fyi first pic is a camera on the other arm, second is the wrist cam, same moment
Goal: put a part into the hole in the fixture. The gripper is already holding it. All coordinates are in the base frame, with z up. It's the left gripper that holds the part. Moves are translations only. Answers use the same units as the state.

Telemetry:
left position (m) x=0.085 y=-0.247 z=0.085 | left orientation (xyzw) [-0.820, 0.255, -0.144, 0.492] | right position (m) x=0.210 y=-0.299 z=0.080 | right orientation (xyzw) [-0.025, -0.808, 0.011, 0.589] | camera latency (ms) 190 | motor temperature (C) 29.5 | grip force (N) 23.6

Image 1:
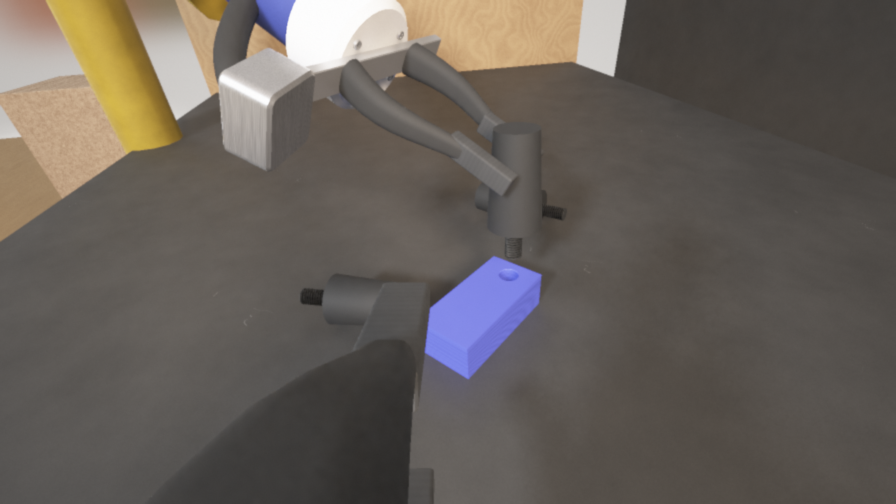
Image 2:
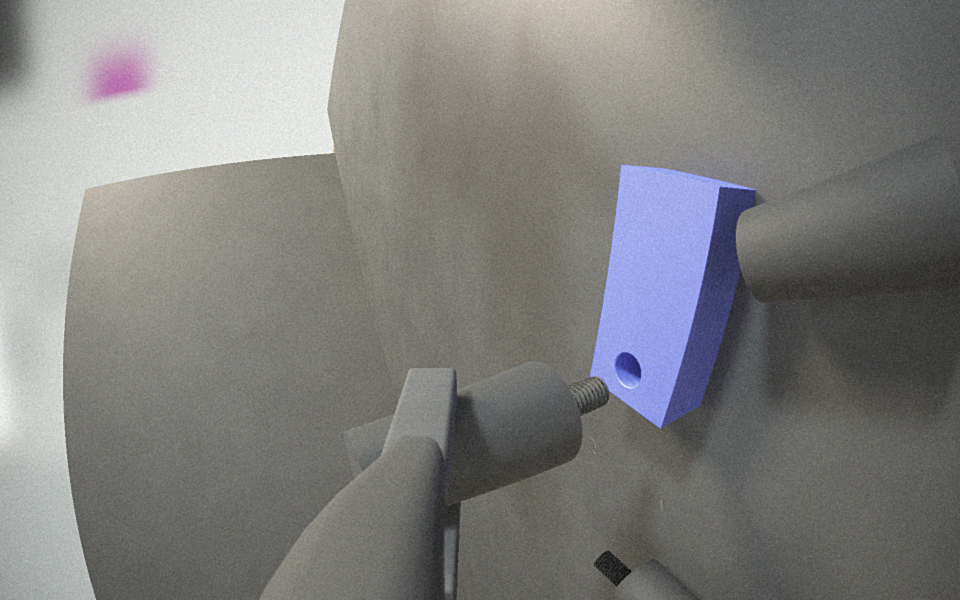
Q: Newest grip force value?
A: 23.6 N
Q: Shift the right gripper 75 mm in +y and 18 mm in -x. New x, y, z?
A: x=0.192 y=-0.224 z=0.080
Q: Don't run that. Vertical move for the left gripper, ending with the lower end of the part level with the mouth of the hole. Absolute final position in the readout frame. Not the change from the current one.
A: x=0.085 y=-0.247 z=0.073
